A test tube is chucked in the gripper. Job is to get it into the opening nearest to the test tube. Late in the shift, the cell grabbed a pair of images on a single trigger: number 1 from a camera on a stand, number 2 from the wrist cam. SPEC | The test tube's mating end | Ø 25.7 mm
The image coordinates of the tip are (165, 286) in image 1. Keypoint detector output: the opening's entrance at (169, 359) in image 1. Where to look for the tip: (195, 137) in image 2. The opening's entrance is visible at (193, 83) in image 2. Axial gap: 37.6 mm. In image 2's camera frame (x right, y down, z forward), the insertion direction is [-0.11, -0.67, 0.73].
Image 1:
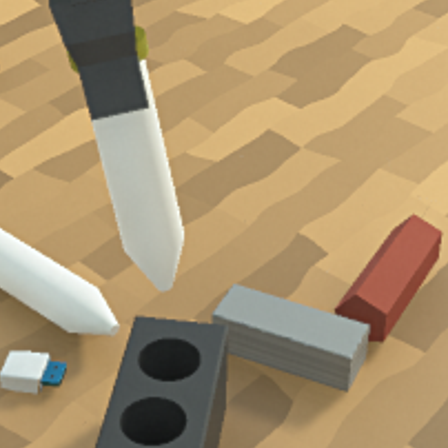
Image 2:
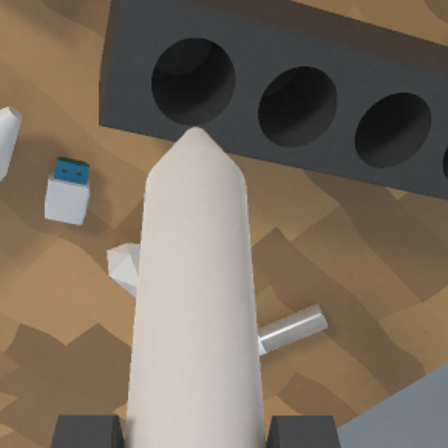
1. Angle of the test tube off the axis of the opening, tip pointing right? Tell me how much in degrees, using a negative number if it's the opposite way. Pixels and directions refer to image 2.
10
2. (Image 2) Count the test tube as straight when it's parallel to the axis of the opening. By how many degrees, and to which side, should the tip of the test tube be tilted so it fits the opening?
10° to the left
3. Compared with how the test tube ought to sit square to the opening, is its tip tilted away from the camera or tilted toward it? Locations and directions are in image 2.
Toward it
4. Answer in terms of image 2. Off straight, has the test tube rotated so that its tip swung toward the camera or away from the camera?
Toward the camera
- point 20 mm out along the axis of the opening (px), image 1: (169, 324)
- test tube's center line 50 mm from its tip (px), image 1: (140, 185)
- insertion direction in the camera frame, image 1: [-0.05, 0.85, 0.52]
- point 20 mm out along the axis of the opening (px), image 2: (201, 107)
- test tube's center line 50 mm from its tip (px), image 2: (195, 268)
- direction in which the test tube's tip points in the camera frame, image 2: [0.01, -0.80, 0.60]
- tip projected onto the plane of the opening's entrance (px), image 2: (181, 89)
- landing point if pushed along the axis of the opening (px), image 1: (165, 353)
